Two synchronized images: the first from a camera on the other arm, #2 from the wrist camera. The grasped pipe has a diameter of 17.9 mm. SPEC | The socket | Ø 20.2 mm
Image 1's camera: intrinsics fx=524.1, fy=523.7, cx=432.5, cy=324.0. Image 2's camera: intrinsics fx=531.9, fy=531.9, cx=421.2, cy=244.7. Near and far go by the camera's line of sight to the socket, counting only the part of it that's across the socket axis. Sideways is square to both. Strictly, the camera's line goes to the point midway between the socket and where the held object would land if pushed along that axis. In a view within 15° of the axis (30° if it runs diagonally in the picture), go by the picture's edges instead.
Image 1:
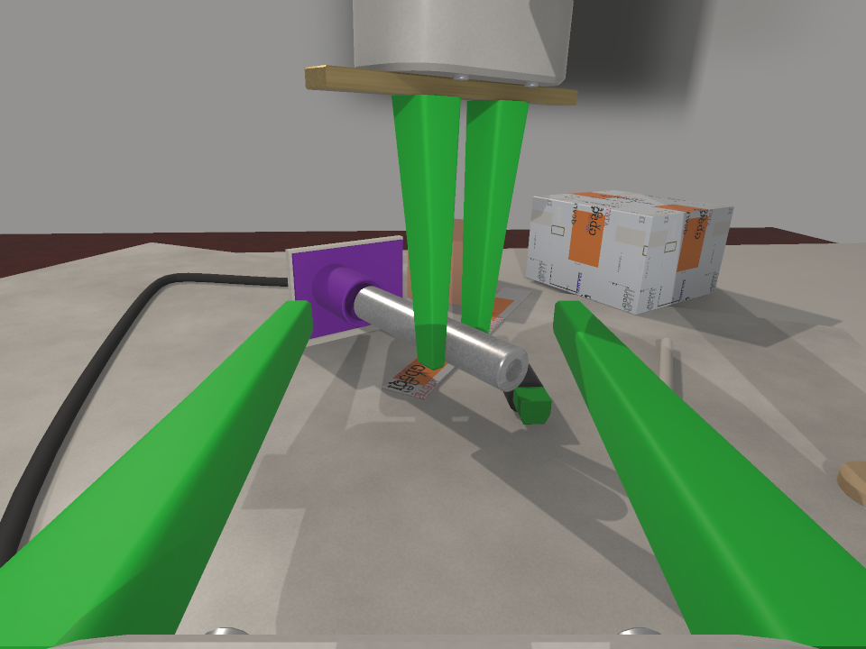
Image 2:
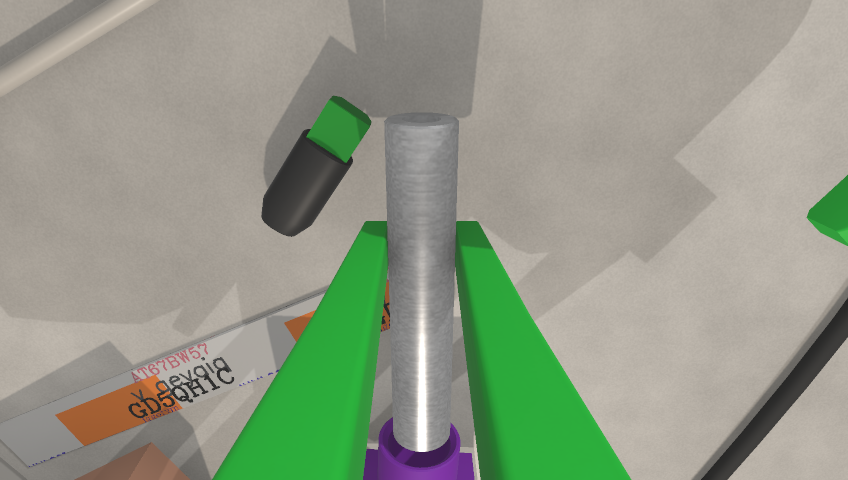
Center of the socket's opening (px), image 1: (364, 303)
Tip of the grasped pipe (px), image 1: (368, 303)
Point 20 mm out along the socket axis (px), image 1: (386, 314)
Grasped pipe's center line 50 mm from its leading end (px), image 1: (433, 333)
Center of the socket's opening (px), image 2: (419, 438)
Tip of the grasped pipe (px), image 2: (421, 429)
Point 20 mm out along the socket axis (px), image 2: (422, 388)
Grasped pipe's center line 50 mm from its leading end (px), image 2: (421, 290)
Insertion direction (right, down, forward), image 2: [-0.05, 0.91, 0.41]
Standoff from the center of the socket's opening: 0.0047 m
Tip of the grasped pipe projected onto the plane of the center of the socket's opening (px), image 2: (420, 441)
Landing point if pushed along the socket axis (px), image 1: (364, 300)
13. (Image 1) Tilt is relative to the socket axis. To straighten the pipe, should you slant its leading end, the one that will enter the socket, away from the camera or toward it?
away
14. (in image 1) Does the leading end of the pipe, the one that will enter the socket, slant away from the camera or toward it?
toward
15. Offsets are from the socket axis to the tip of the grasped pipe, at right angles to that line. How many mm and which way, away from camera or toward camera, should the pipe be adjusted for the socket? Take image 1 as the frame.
1.1 mm away from the camera.
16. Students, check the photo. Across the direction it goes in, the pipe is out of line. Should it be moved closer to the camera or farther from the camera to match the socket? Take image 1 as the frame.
Farther
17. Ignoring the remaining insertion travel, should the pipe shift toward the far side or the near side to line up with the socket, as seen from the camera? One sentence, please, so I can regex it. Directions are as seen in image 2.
It should shift toward the far side.
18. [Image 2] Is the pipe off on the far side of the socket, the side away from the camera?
No
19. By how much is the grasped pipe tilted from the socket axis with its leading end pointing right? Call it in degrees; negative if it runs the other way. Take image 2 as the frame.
3
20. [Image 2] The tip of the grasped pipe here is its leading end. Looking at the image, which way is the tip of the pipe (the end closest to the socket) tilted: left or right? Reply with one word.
right
